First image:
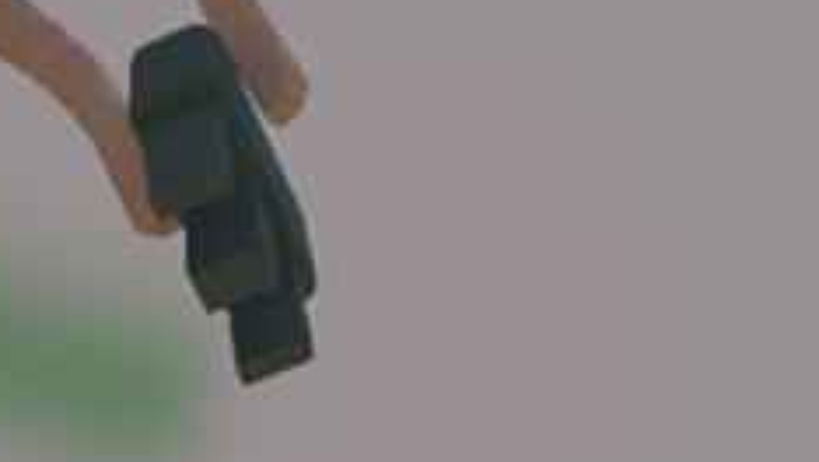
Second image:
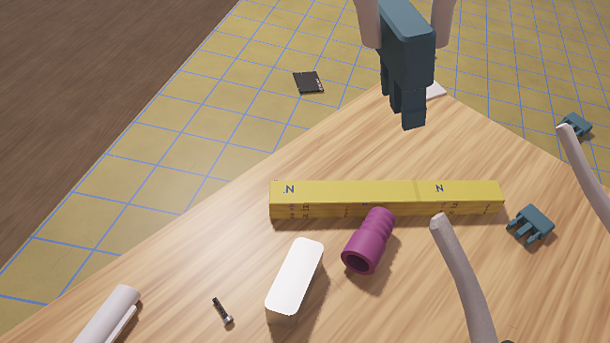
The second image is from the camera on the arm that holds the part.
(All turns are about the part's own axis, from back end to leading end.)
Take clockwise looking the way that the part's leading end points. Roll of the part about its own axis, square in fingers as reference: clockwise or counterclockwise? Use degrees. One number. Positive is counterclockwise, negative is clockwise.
22

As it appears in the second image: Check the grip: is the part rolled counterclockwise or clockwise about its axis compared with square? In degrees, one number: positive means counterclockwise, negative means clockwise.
22

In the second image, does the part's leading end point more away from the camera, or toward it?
away

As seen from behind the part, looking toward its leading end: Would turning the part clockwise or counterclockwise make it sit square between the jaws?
clockwise
